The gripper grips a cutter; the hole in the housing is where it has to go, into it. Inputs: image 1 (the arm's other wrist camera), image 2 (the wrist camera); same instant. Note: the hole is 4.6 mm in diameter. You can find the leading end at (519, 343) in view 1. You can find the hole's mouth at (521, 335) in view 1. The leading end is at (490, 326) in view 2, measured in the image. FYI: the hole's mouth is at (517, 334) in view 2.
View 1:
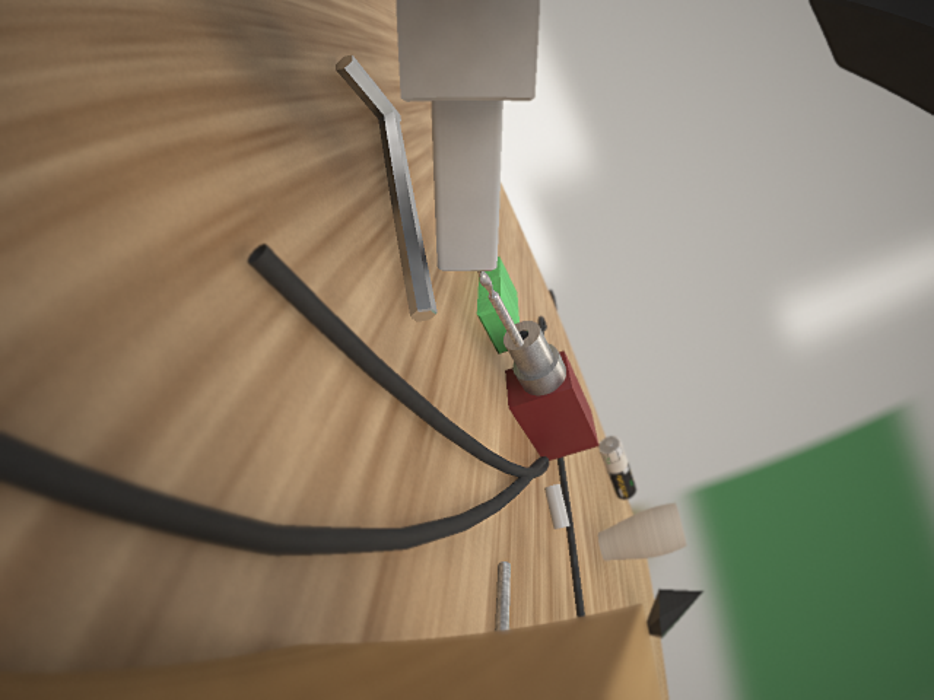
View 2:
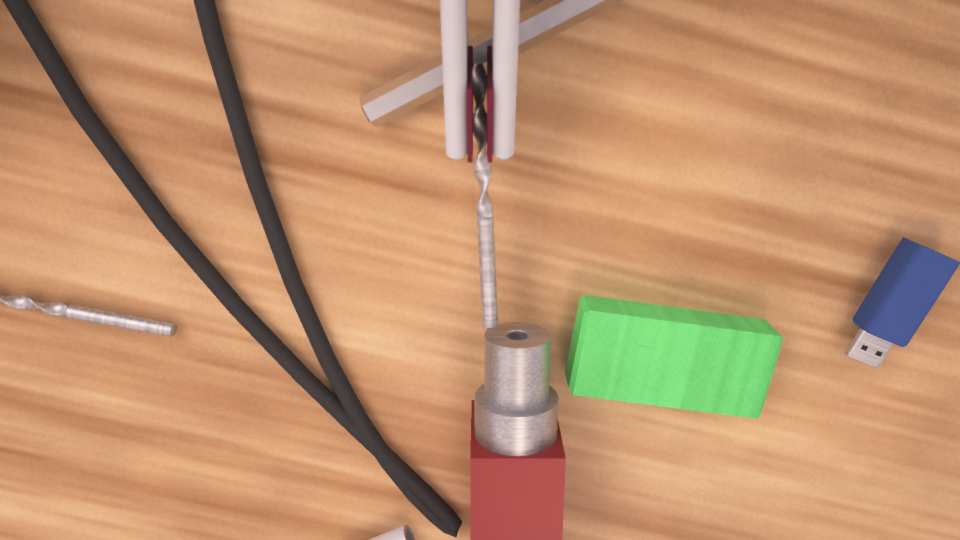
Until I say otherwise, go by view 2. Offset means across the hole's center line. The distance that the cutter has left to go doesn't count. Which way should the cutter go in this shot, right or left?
It should go right.
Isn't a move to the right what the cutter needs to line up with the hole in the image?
Yes
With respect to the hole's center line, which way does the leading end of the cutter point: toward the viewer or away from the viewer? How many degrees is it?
away, 1.1°
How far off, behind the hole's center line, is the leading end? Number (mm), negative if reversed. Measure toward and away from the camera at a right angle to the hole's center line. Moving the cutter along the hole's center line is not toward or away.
0.5
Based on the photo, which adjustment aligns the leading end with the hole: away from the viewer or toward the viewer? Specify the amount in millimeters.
toward, 0.5 mm
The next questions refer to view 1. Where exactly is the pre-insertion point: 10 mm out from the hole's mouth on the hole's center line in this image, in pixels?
(510, 314)
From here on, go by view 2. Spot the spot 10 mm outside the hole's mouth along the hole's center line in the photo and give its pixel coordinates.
(518, 287)
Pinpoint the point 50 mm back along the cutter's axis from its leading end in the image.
(478, 69)
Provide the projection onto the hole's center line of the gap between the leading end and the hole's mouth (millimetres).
1.5 mm
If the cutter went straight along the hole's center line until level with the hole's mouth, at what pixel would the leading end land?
(490, 333)
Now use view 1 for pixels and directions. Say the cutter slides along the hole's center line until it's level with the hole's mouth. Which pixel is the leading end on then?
(521, 346)
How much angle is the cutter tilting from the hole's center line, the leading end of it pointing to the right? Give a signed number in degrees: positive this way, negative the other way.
-0.3
